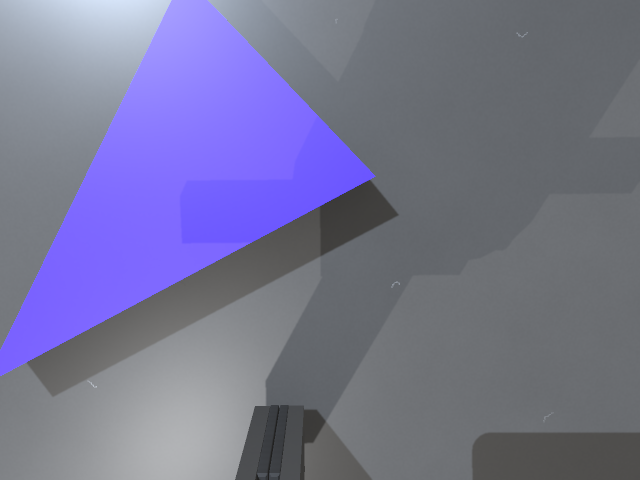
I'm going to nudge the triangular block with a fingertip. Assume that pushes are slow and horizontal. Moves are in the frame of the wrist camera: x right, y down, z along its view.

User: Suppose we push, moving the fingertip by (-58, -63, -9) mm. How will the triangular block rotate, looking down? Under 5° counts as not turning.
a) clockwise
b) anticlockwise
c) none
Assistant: a
